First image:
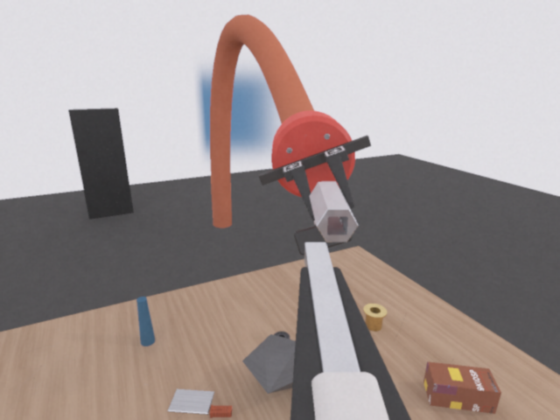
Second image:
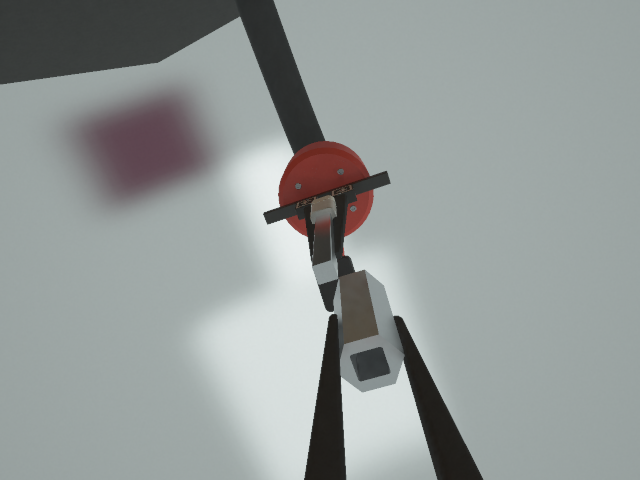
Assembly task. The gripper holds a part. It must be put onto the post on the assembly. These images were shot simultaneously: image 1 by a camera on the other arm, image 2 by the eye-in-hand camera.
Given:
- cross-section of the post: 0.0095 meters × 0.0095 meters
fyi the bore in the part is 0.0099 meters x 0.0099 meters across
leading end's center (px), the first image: (337, 225)
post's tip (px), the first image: (315, 252)
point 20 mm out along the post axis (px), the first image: (311, 233)
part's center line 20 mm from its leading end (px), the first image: (332, 211)
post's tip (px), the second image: (325, 272)
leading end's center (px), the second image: (358, 292)
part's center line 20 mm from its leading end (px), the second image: (362, 319)
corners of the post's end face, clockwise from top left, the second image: (311, 266), (331, 260), (338, 278), (318, 284)
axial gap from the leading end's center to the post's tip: 21.1 mm
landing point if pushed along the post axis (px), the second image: (354, 270)
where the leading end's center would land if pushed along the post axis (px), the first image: (344, 245)
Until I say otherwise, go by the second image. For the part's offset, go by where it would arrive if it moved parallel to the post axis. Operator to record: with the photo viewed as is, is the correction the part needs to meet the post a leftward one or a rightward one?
Leftward
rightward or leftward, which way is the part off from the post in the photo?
rightward
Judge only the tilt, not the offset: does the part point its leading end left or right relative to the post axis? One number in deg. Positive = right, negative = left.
0
